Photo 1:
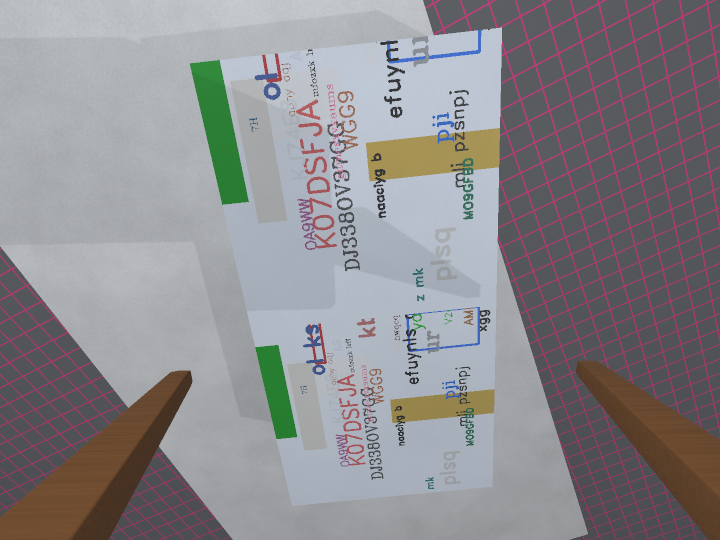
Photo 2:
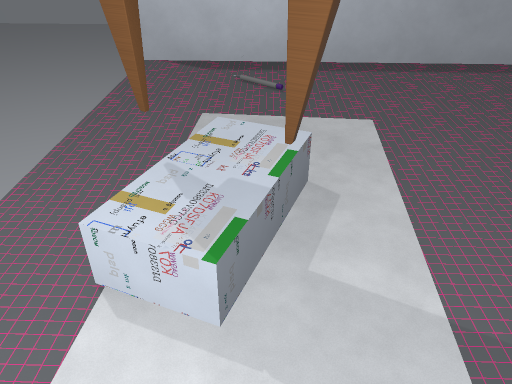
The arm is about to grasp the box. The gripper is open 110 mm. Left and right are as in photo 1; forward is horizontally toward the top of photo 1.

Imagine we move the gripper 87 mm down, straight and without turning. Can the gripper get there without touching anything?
No
